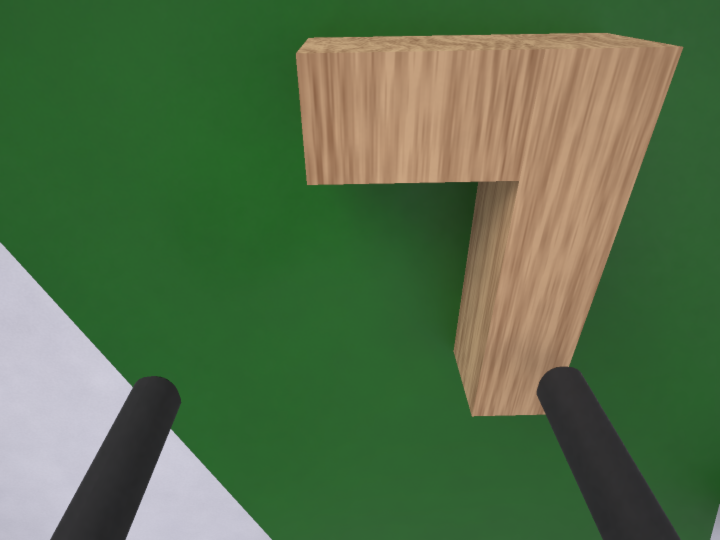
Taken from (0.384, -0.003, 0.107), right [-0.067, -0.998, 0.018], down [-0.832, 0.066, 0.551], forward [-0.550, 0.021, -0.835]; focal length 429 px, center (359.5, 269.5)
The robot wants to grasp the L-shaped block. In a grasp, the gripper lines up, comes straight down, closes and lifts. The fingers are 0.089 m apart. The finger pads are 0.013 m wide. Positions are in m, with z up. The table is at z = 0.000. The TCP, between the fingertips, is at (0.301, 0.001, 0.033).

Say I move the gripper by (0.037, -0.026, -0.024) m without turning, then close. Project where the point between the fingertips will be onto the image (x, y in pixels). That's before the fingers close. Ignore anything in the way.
(449, 201)

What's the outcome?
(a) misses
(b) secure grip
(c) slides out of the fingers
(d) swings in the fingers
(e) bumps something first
b

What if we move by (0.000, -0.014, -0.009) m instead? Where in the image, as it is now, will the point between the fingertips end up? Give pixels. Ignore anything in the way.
(412, 356)

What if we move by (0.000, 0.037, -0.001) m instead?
(214, 390)
